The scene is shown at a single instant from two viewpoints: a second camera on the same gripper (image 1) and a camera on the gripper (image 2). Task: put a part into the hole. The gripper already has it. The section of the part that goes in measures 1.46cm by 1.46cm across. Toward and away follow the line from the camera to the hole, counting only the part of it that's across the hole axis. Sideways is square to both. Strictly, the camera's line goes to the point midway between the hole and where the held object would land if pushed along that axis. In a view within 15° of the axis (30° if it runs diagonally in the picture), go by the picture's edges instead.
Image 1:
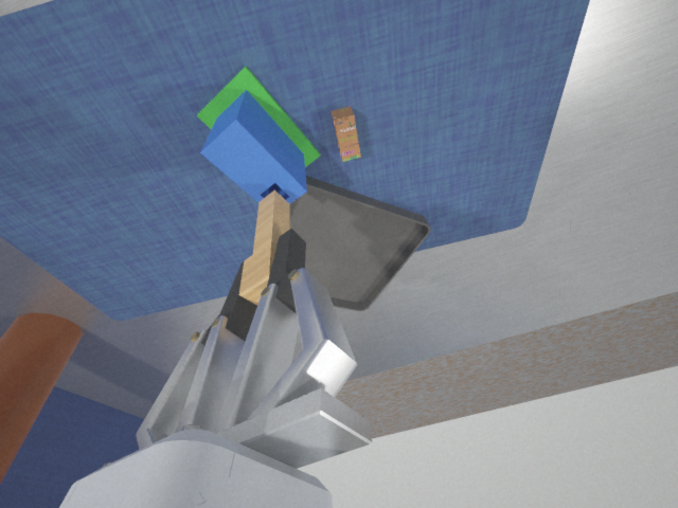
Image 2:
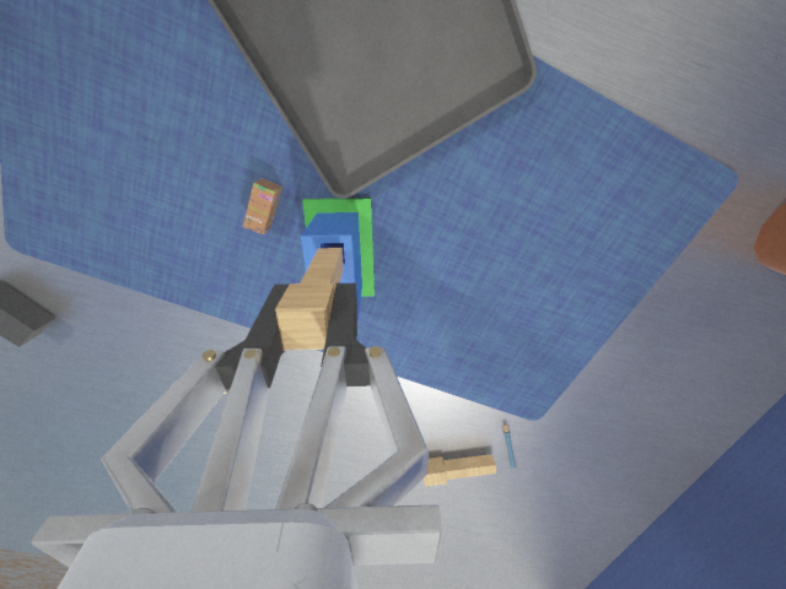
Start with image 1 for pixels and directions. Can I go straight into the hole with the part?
Yes. It's lined up and straight, so guide it straight in.
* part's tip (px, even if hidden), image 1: [274, 202]
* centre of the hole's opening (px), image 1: [274, 195]
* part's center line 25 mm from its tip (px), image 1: [273, 224]
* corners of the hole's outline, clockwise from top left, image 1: [259, 194], [275, 182], [289, 196], [274, 208]
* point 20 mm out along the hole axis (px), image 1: [274, 212]
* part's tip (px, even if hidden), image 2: [331, 258]
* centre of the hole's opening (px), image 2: [332, 254]
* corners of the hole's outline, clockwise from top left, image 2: [320, 243], [343, 242], [345, 264], [322, 265]
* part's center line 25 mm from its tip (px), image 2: [325, 274]
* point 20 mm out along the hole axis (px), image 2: [328, 265]
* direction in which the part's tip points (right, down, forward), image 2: [-0.02, -0.45, 0.89]
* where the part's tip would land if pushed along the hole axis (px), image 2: [332, 254]
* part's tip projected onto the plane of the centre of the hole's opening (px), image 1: [274, 195]
